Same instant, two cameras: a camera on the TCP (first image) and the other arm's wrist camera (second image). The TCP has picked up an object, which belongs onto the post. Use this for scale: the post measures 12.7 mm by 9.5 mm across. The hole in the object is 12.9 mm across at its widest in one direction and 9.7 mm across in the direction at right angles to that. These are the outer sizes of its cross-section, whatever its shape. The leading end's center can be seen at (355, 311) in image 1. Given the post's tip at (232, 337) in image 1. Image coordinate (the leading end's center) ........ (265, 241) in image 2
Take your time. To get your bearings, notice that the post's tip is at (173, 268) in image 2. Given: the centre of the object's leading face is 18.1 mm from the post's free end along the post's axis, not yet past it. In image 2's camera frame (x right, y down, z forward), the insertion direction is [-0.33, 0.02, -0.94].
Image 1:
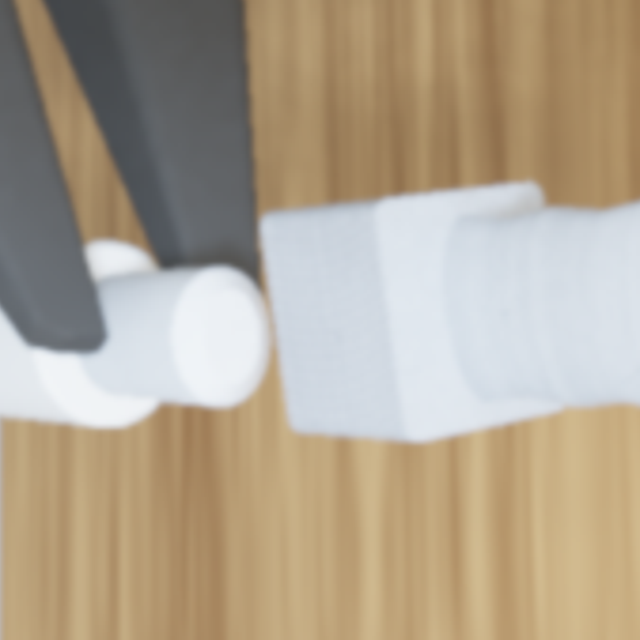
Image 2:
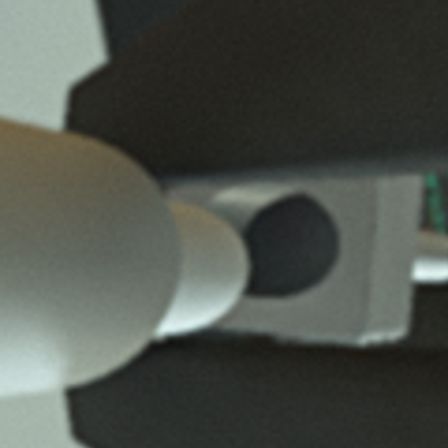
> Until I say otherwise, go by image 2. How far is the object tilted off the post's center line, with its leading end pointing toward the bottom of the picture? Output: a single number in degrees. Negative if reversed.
0

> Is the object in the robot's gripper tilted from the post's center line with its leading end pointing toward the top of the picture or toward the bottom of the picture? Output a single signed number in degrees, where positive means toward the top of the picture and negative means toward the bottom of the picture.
0

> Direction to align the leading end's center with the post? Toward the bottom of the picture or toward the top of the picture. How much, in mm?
3 mm down

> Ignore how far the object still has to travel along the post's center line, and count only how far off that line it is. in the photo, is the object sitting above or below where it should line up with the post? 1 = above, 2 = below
1

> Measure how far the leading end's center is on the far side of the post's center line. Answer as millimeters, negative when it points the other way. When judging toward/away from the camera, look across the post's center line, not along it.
-2

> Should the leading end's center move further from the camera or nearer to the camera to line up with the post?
Further

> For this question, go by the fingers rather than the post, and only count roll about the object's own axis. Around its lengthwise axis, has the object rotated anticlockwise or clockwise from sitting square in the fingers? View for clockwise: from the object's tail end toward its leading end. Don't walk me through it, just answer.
Anticlockwise

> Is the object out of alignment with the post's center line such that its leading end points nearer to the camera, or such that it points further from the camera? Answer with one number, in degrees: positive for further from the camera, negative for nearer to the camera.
0

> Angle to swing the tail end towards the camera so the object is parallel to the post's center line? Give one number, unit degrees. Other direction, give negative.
0

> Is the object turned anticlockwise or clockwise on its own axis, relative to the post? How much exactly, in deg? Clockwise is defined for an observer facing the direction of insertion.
8° anticlockwise
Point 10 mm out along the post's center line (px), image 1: (283, 338)
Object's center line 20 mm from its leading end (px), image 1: (487, 308)
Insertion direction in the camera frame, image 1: [-0.67, -0.02, 0.74]
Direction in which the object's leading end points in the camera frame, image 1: [-0.67, -0.01, 0.74]
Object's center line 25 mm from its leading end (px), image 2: (334, 247)
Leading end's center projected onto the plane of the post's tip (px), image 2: (202, 233)
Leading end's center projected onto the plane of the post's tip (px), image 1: (256, 311)
